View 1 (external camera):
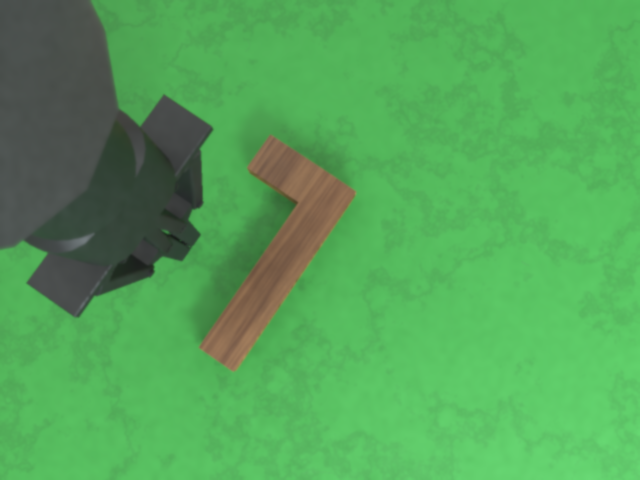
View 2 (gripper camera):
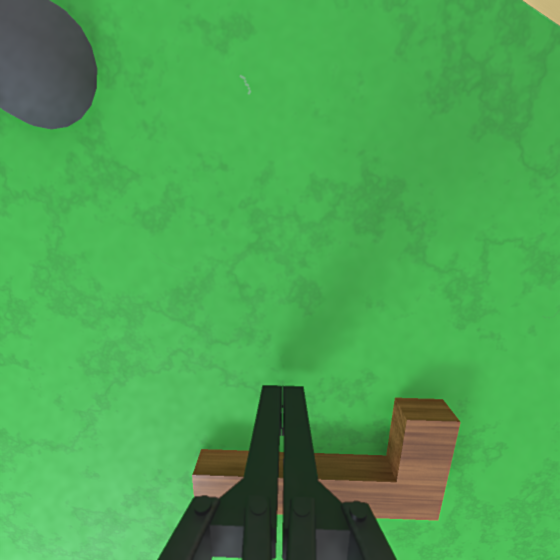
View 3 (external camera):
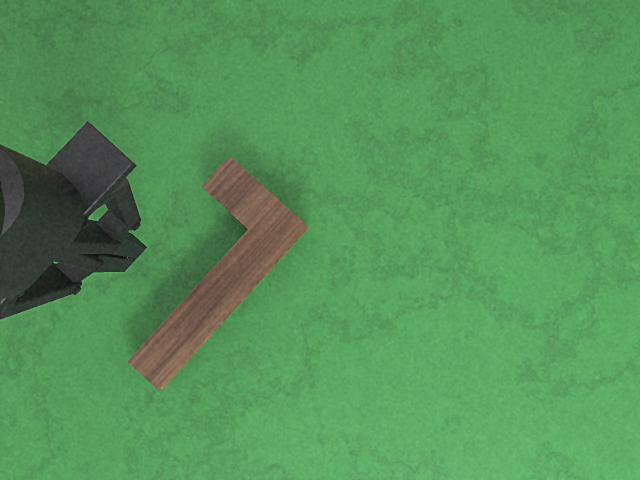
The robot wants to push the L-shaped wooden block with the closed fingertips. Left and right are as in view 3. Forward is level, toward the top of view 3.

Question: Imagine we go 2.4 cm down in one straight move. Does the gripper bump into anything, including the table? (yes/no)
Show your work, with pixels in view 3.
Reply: Path of the gripper's tip: (128, 252) to (139, 255)
Height above the table: 1.0 cm to -1.4 cm
After 1.0 cm, a finger hits the table at (126, 246).
Answer: yes
